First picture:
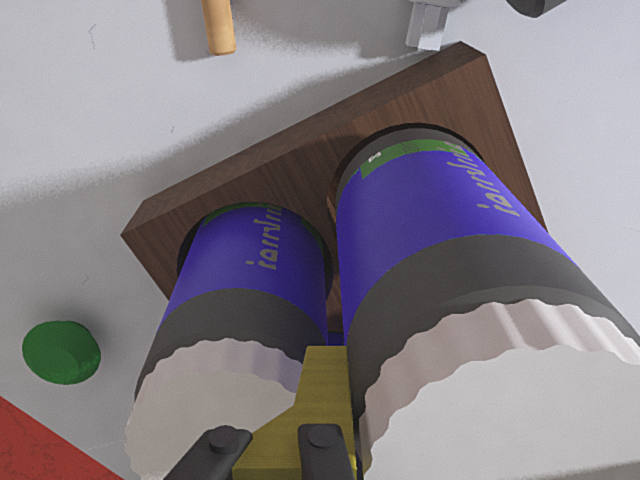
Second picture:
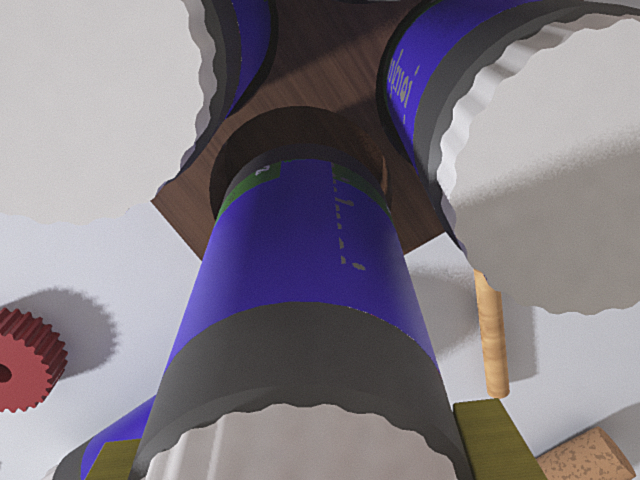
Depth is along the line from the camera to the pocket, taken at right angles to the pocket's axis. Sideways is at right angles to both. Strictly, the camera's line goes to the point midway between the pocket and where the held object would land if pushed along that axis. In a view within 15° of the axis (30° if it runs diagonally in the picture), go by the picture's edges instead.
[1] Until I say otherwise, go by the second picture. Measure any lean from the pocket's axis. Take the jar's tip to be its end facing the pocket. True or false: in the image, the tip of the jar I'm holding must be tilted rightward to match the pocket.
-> True

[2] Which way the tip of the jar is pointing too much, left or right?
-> It points too much to the left.

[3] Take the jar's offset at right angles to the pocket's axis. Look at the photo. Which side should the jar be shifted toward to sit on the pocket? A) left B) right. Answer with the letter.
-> A

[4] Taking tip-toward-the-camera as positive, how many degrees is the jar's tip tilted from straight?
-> 2 degrees

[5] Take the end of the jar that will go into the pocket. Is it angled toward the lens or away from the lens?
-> Toward the lens

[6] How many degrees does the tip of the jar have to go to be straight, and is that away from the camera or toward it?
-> 2°, away from the camera

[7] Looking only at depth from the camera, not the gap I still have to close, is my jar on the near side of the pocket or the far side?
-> It's on the far side.

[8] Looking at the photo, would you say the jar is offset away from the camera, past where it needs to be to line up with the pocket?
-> Yes

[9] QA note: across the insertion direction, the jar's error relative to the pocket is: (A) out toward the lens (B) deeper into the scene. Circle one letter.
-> B
